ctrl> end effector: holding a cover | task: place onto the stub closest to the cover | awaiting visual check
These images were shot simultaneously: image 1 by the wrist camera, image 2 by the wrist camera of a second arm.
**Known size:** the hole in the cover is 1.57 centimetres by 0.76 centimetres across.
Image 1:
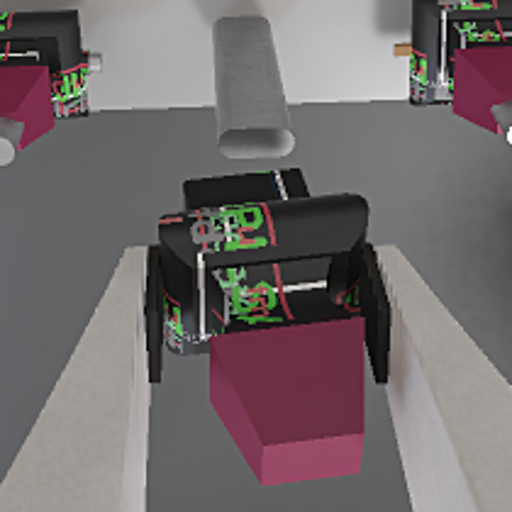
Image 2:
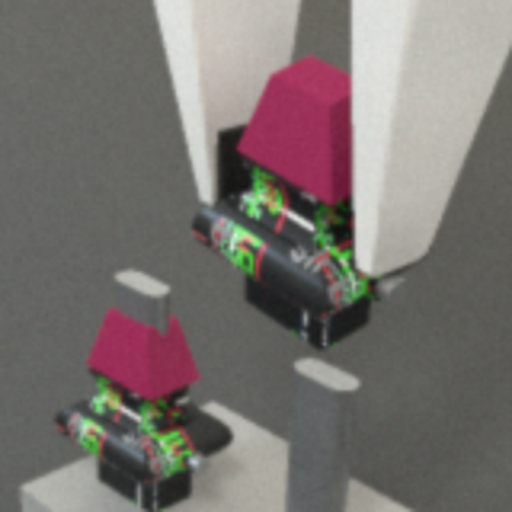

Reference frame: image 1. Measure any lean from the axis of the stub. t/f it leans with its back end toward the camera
false
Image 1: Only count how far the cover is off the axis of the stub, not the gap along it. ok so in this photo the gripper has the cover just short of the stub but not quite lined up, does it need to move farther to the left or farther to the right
farther to the right
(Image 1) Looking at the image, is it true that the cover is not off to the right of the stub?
Yes
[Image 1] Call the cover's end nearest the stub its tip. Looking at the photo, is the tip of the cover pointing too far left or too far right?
It's pointing too far left.
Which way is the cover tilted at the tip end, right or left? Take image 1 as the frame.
Left
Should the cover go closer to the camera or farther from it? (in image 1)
Closer
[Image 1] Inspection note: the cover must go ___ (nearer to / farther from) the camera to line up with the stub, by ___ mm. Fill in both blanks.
Nearer to, 3 mm
